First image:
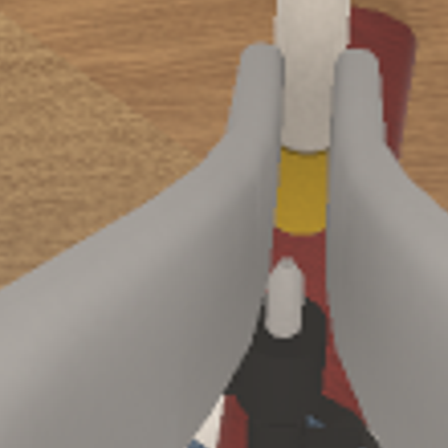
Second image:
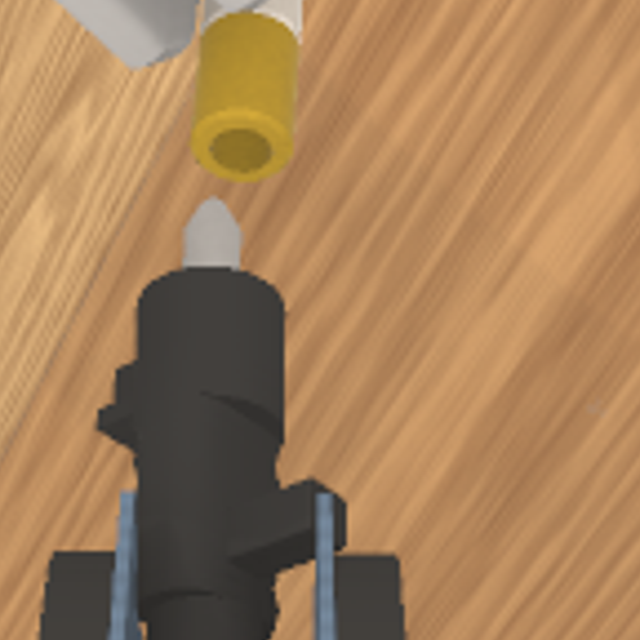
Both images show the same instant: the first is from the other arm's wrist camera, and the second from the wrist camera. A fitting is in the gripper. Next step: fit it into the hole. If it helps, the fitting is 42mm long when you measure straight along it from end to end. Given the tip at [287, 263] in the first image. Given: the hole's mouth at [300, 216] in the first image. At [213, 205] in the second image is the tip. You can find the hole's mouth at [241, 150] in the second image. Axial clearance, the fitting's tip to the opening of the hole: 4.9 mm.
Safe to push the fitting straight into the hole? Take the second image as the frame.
Not yet. Tilt the fitting's rear end 3.0° left and 3.9° toward the camera, pivoting on its tip. Shift the fitting 1.5 mm right. Then guide it straight in.
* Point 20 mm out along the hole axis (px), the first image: [291, 376]
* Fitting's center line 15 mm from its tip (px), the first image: [280, 372]
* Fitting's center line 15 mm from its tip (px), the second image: [209, 402]
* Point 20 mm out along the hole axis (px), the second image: [221, 395]
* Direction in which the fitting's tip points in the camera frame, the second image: [0.00, -0.91, 0.42]
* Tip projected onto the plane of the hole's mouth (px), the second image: [218, 148]
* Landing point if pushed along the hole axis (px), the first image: [289, 222]

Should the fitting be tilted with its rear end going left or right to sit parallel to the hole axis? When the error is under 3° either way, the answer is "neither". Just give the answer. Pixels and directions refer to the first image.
neither
